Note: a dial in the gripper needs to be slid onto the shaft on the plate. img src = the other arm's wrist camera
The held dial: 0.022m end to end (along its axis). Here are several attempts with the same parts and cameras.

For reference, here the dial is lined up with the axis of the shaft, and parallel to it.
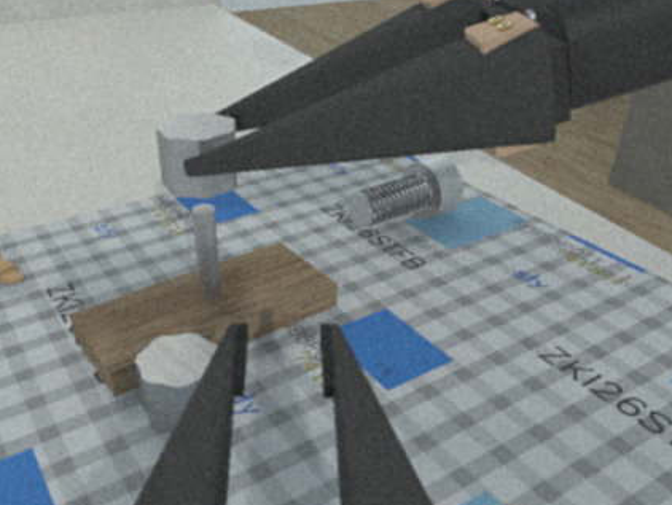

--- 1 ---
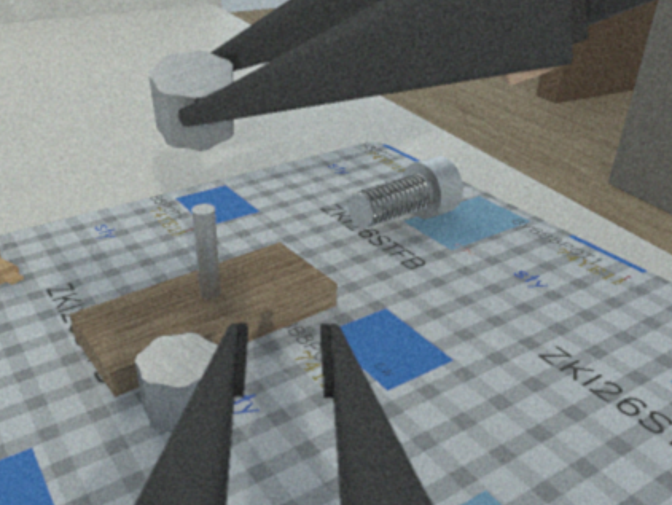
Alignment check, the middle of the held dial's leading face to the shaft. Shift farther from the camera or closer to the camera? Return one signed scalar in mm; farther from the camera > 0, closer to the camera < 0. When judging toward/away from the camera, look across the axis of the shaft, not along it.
-3.8

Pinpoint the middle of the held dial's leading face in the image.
[196, 126]

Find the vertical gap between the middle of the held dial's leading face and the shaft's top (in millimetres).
32.2 mm

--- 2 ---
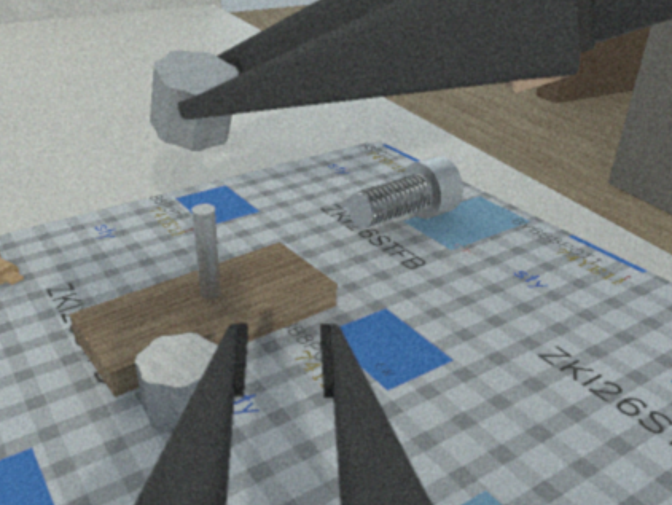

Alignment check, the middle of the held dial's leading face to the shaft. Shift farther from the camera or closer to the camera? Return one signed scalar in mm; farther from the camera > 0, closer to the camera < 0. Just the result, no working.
-1.1

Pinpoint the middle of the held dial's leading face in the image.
[190, 126]

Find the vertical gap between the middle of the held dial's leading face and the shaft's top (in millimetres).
33.2 mm

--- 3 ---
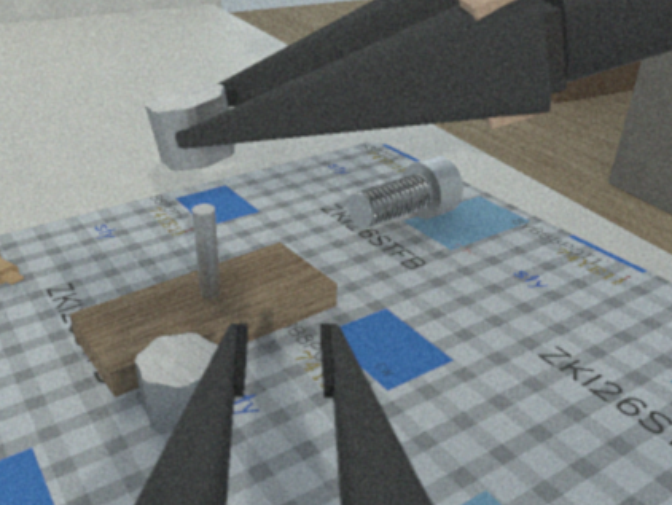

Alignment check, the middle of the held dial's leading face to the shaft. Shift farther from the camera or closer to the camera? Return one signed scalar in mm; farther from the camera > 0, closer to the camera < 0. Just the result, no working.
-3.4

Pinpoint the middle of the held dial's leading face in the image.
[199, 154]

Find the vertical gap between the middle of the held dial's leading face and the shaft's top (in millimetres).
21.3 mm

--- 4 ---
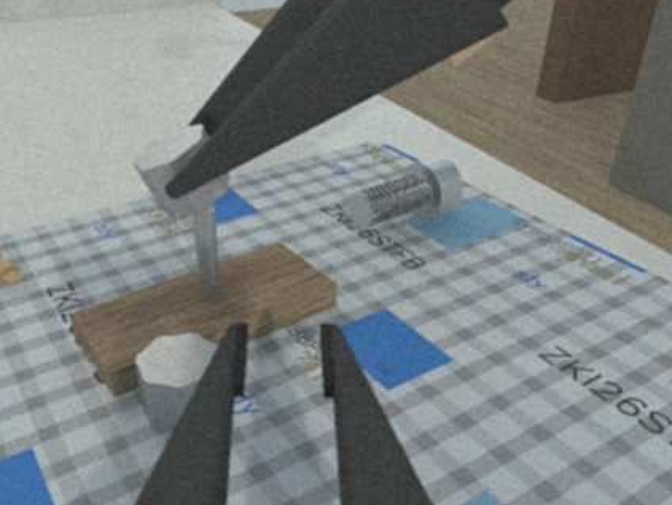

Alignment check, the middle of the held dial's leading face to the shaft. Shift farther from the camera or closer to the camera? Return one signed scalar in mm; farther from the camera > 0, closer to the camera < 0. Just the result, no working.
1.8

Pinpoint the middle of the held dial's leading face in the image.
[197, 195]

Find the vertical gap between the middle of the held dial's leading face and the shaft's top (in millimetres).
6.8 mm

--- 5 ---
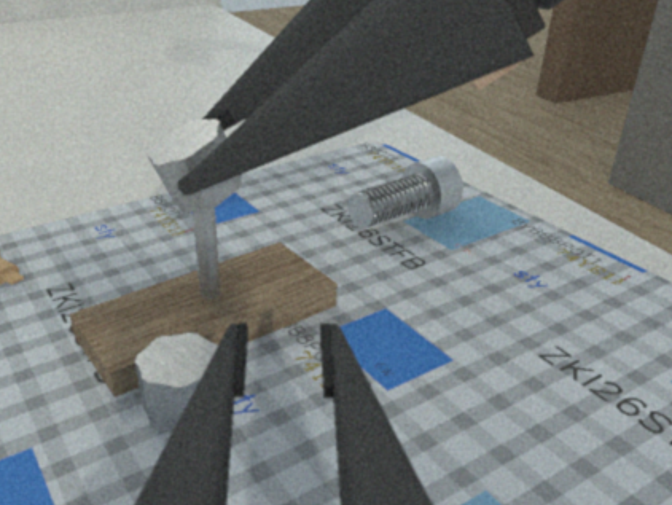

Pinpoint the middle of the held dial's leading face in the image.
[209, 189]

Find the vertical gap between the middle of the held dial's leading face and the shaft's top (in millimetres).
8.3 mm

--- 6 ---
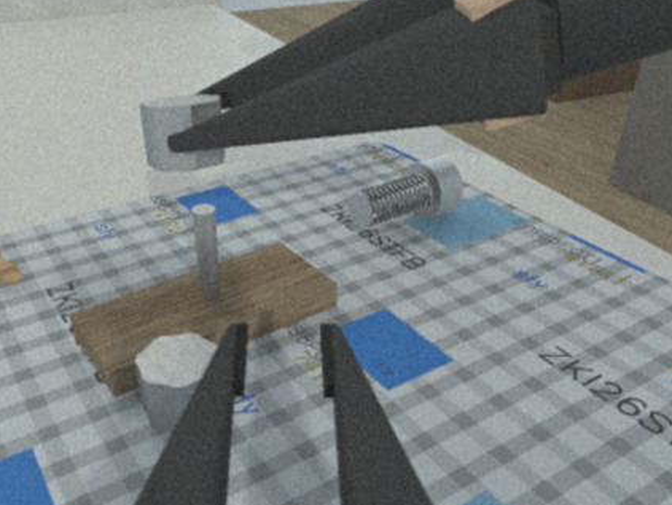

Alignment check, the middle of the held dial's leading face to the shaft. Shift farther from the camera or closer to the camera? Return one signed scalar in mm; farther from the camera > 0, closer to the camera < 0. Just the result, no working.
2.0

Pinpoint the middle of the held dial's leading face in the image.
[187, 162]

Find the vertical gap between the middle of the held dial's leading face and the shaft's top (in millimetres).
20.8 mm

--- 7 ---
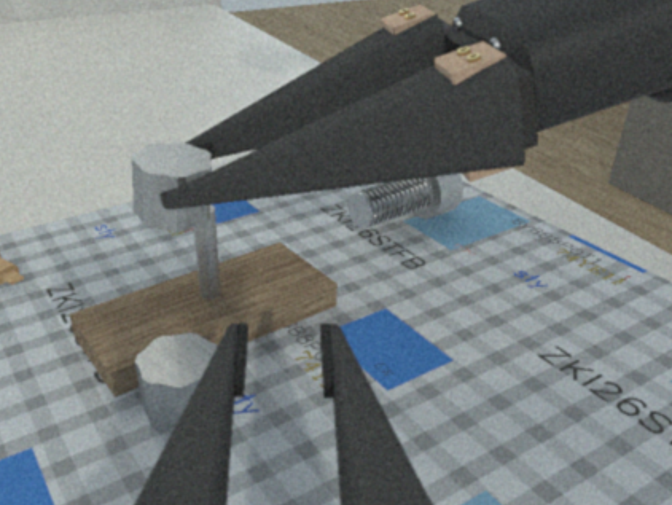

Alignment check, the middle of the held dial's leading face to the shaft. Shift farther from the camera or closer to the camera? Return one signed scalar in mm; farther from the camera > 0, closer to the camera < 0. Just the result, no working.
4.3

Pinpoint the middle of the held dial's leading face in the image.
[172, 212]

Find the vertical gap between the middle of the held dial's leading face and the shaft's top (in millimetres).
1.8 mm
